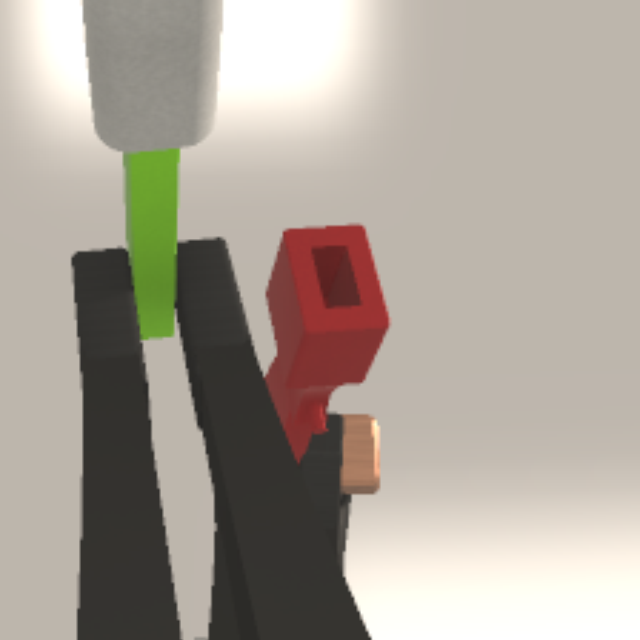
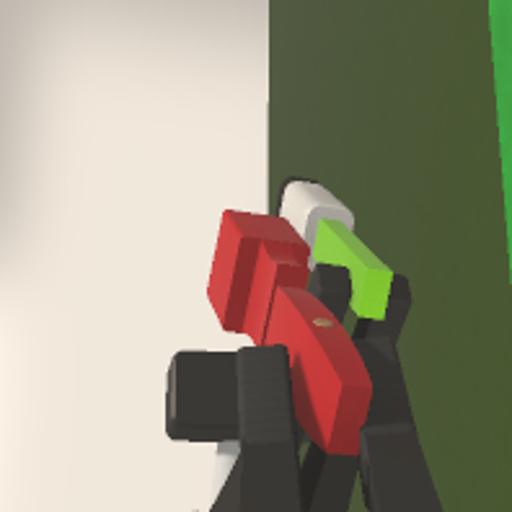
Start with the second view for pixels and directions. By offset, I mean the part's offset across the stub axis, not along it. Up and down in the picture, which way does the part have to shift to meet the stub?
Down
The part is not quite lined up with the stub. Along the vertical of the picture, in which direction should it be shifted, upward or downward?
Downward
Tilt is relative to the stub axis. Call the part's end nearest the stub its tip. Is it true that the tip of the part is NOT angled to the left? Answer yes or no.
no
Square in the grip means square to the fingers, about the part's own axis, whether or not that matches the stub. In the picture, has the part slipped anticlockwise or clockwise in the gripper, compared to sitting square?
clockwise
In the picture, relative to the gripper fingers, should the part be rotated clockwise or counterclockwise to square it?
It should be rotated counterclockwise.
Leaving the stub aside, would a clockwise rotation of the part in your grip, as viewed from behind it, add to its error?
Yes
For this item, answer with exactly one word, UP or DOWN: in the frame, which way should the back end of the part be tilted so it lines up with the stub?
UP
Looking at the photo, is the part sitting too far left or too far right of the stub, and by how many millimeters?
Too far left, 29.0 mm
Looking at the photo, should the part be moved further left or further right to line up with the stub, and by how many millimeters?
Further right, 29.0 mm
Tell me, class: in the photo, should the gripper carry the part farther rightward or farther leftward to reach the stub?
It should carry it farther rightward.
